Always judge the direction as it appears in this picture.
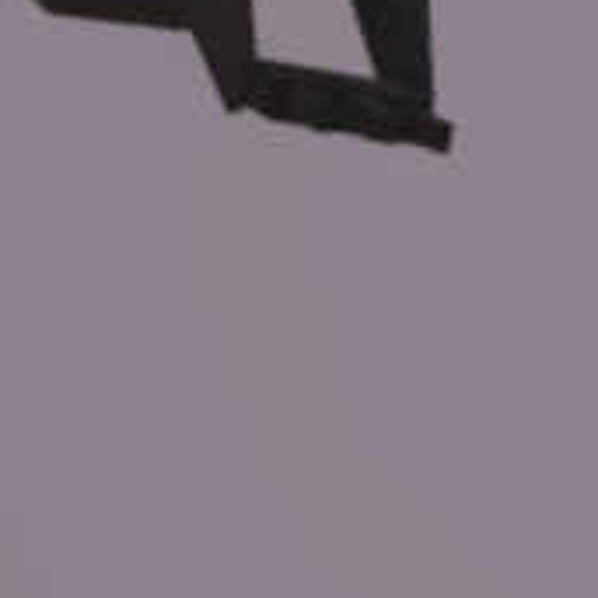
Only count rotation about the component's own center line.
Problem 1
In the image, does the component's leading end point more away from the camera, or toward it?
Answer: toward

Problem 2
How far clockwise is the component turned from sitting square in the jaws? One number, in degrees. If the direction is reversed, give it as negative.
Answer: 0
